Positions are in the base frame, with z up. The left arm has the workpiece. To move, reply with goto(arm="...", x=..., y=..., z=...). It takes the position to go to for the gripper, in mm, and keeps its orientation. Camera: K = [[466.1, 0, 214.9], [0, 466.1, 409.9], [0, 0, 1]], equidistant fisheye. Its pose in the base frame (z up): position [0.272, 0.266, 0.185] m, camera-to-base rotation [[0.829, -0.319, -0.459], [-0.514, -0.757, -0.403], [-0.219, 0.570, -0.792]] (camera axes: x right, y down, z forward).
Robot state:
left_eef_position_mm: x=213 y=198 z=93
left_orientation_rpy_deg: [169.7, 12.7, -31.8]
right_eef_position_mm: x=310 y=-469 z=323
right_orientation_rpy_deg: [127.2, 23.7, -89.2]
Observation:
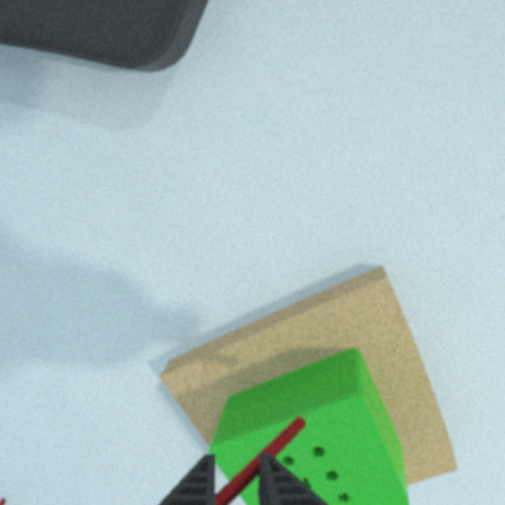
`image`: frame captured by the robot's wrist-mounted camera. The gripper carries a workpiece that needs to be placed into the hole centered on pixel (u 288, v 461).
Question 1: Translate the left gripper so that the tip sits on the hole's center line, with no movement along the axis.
goto(arm="left", x=198, y=178, z=93)
